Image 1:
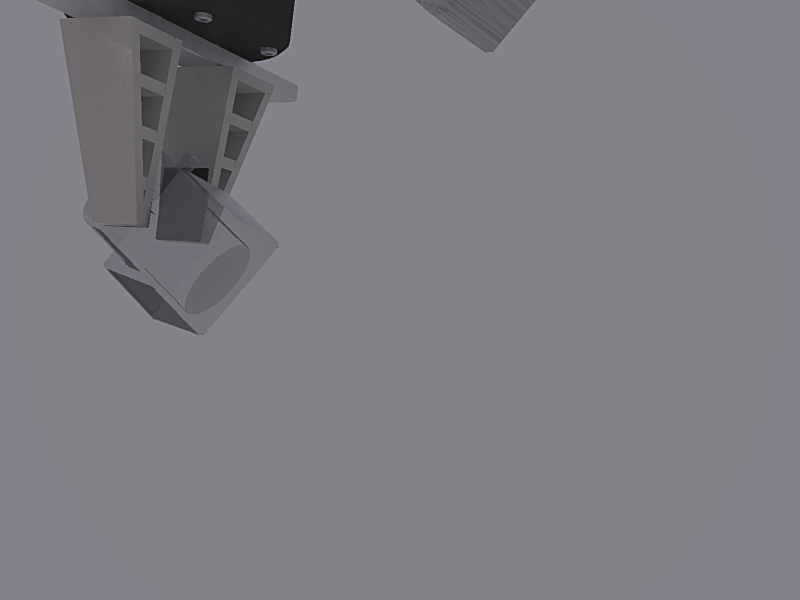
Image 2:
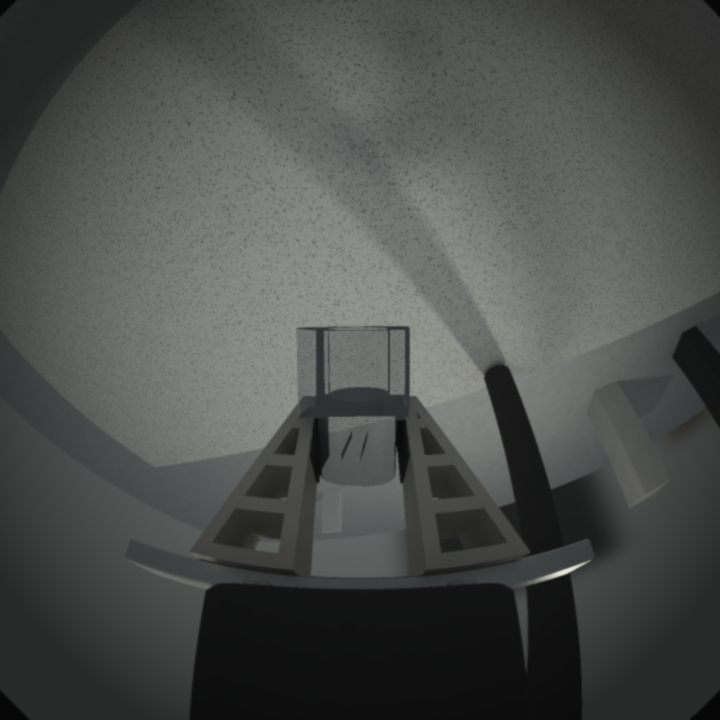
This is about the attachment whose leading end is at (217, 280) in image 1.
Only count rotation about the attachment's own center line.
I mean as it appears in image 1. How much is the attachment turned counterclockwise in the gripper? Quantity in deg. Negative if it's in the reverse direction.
-6

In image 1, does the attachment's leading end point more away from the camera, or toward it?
toward

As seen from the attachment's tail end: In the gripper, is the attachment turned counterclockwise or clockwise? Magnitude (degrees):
counterclockwise, 6°
